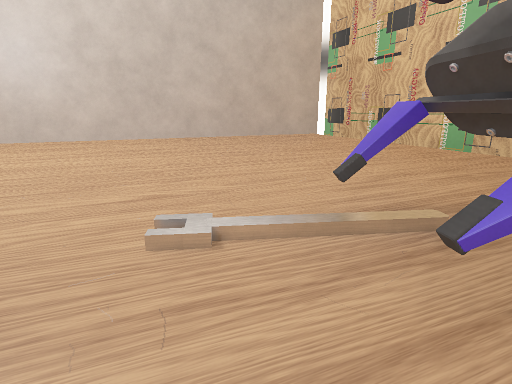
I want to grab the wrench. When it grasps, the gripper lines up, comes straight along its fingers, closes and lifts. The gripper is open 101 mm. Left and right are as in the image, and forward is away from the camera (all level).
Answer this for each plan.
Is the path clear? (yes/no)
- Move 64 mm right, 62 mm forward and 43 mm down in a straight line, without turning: no
